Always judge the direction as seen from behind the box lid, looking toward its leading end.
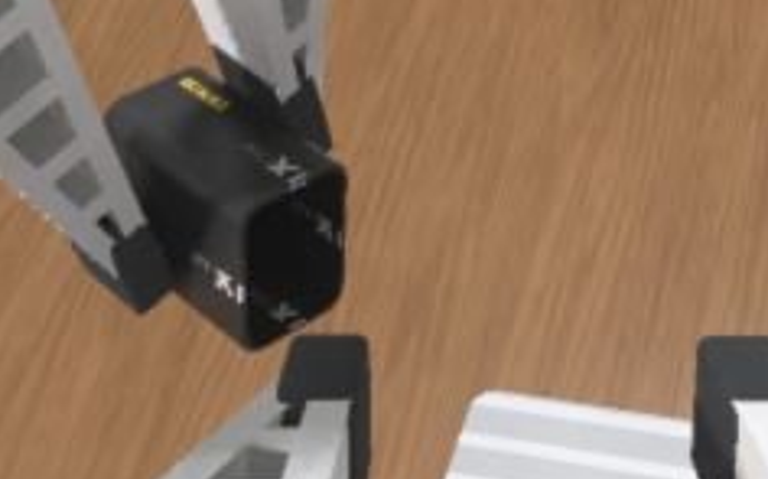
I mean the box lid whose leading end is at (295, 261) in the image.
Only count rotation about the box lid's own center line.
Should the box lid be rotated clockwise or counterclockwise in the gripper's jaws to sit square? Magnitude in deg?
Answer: clockwise, 19 degrees
